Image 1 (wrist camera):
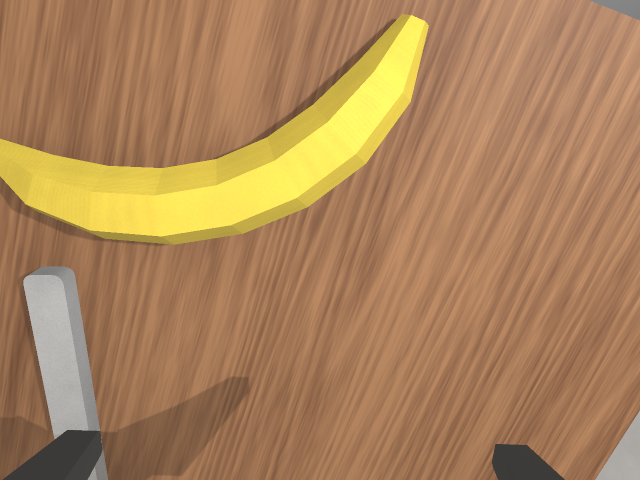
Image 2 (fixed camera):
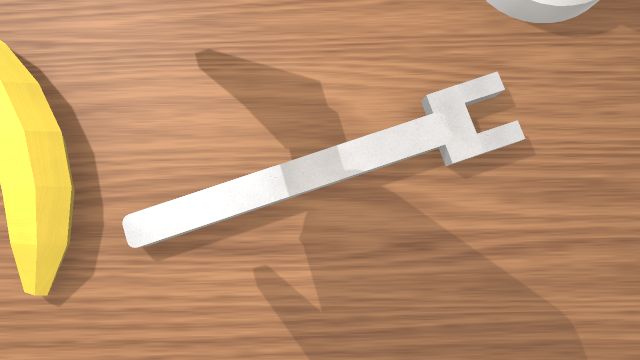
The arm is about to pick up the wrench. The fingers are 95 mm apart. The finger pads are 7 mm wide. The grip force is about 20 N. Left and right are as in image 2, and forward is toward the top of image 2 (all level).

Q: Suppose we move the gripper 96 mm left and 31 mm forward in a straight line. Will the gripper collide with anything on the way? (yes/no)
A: no
